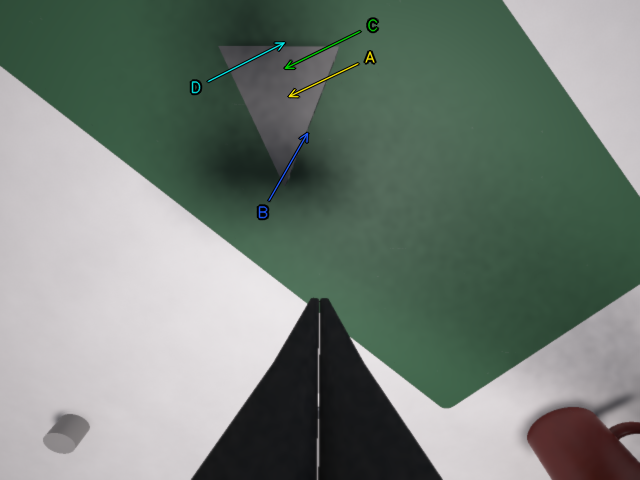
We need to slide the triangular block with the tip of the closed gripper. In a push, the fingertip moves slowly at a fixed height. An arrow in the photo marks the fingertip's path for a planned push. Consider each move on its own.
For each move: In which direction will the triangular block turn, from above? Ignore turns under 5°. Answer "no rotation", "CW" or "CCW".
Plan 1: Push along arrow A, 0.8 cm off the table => CCW
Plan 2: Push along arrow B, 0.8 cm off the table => CCW
